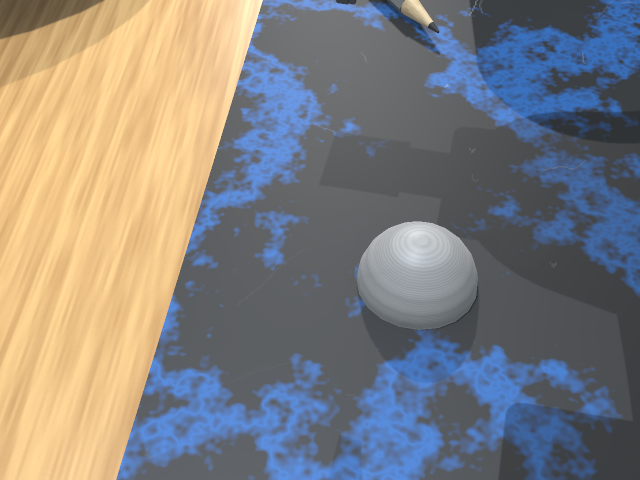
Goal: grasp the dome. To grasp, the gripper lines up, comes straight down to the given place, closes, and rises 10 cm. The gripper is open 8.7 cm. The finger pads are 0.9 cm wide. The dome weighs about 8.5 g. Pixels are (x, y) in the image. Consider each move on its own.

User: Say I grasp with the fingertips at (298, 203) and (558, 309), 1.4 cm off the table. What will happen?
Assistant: It slips out of the fingers as they lift.

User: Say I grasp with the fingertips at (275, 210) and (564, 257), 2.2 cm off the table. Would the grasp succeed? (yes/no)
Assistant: no
